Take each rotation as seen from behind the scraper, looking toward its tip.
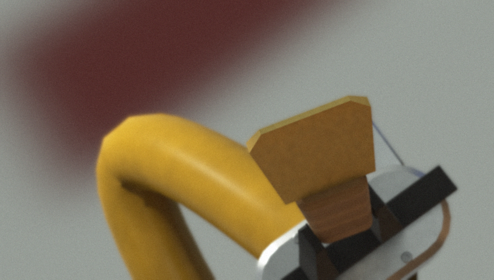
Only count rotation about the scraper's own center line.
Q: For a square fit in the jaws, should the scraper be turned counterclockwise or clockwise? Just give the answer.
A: Clockwise
